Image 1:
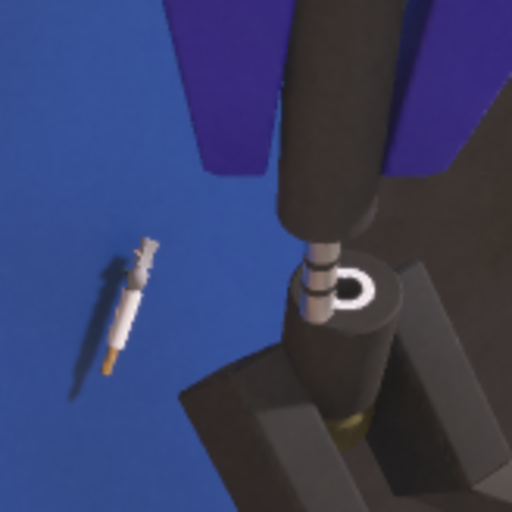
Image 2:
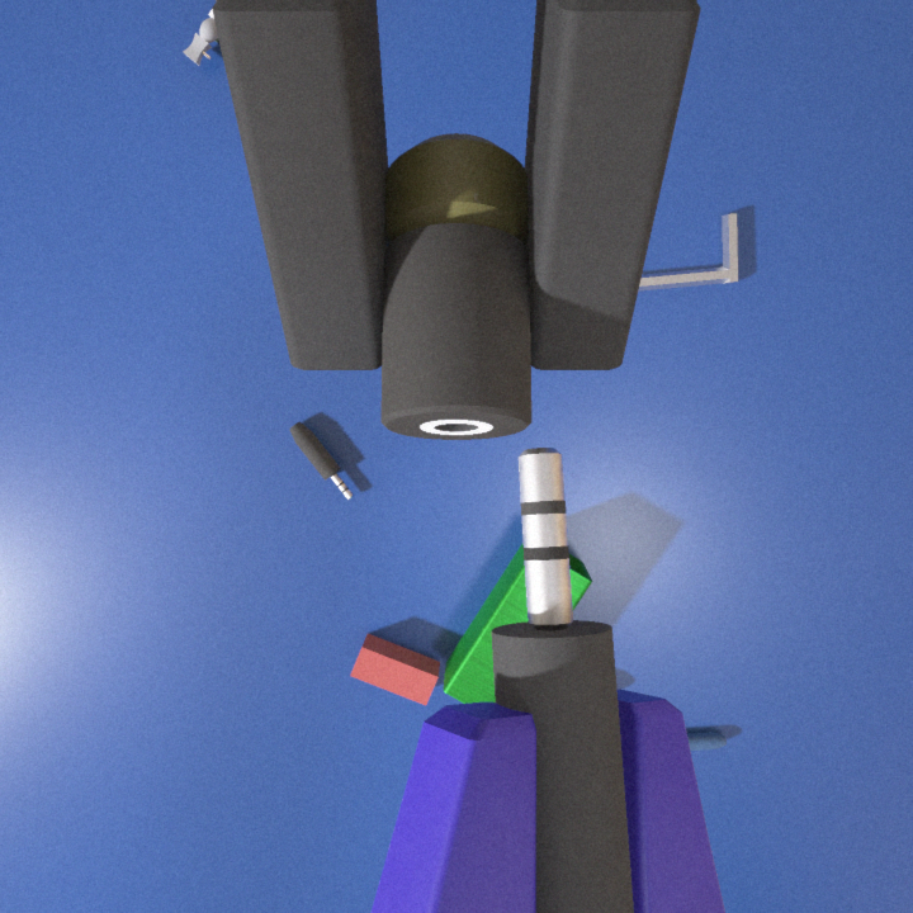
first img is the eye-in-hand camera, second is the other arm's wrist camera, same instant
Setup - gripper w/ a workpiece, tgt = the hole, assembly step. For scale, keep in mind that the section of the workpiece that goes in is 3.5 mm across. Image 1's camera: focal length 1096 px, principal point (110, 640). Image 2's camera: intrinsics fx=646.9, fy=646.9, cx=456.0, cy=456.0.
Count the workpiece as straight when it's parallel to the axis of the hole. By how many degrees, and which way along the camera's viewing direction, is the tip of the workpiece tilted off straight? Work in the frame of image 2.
2° toward the camera
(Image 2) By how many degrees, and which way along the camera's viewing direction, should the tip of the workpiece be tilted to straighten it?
2° away from the camera
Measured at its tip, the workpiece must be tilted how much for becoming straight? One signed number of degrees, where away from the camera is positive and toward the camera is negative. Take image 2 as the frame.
+2°
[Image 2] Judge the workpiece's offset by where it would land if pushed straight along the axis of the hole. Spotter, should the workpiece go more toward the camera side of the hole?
No
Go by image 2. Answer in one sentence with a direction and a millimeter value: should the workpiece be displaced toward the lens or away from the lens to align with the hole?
It should be displaced 2 mm away from the lens.
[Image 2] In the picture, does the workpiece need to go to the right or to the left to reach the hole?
It needs to go to the left.
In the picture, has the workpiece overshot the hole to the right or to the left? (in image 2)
It has overshot to the right.
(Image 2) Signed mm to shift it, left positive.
7 mm
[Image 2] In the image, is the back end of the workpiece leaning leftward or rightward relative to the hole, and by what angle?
Rightward, 3°
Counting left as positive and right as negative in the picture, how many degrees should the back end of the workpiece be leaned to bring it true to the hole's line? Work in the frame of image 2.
3°
